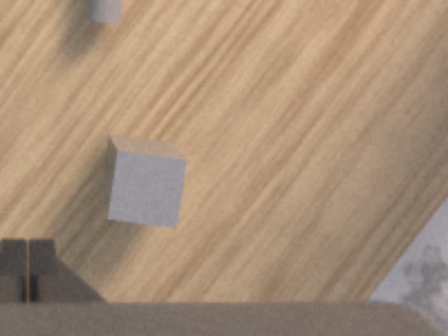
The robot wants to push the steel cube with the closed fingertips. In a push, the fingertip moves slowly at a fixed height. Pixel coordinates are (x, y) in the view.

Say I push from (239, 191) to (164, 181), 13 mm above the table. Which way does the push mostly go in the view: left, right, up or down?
left

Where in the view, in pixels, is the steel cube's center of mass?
(141, 179)

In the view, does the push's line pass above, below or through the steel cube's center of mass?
Through it

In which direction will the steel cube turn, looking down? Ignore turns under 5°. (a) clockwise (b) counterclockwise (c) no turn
c
